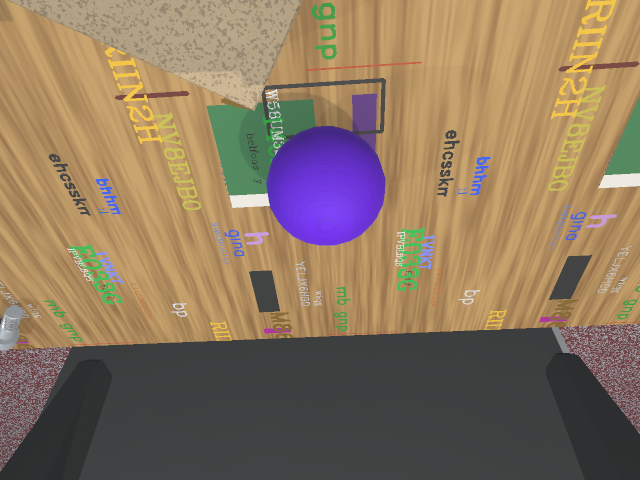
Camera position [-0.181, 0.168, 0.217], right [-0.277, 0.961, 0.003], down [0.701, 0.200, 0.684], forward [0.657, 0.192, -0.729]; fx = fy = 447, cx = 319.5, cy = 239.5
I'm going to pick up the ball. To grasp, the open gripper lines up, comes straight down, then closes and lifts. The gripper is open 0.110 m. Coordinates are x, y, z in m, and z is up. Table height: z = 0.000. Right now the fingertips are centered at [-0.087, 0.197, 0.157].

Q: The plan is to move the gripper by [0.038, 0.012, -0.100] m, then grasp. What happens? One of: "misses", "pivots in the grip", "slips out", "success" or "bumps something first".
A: slips out
